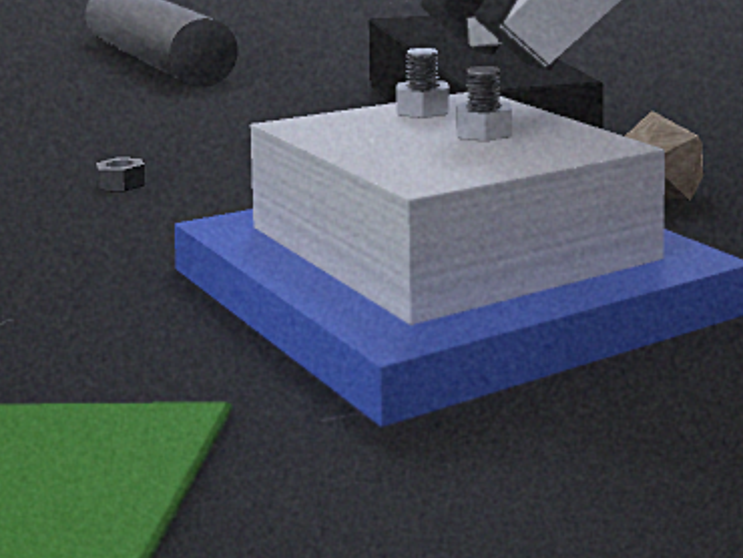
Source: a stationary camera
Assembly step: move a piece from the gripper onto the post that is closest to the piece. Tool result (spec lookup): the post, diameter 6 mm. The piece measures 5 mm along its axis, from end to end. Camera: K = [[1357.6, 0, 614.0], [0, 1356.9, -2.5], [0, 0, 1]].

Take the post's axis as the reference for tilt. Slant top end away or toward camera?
toward

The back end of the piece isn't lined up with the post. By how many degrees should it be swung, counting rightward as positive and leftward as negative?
+6°

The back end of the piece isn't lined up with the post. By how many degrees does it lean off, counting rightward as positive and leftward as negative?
-6°

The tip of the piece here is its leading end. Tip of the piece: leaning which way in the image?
Right

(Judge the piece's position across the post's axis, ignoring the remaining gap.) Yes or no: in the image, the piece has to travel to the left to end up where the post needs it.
Yes

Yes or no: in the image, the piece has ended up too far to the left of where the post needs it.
No
